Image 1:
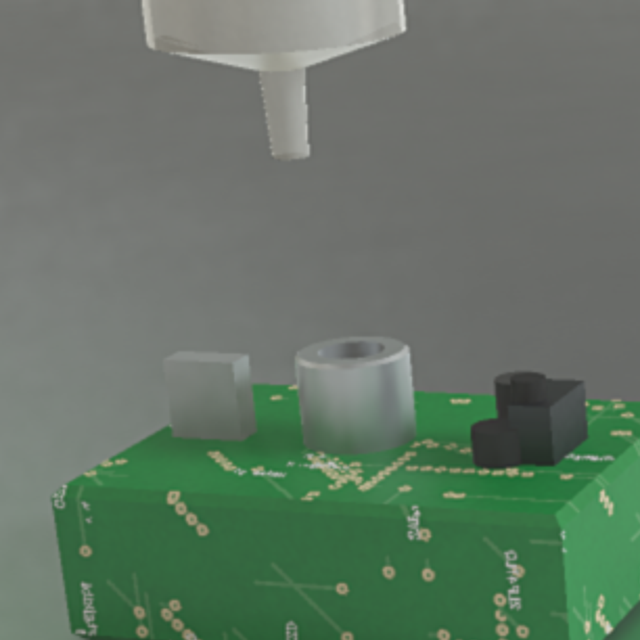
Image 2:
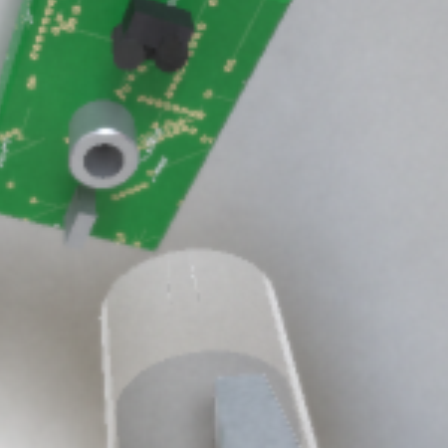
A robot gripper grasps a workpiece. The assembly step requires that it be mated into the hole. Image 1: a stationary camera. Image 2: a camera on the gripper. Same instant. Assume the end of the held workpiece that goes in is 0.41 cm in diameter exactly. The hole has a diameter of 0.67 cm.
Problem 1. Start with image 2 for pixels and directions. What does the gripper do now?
Shift the workpiece 9.5 mm left and 3.8 mm closer to the camera. Then push it straight in.
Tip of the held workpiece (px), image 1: (290, 156)
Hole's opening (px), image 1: (351, 350)
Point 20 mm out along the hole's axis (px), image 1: (331, 153)
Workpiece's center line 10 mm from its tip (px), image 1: (279, 49)
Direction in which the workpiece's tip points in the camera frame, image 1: [0.03, 0.94, 0.33]
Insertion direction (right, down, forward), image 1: [0.03, 0.94, 0.33]
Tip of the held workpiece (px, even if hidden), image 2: (178, 259)
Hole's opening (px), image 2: (103, 161)
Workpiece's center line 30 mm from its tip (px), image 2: (205, 426)
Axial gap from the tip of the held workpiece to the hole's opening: 21.7 mm
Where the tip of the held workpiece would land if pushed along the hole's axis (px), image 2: (164, 172)
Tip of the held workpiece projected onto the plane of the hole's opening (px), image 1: (314, 378)
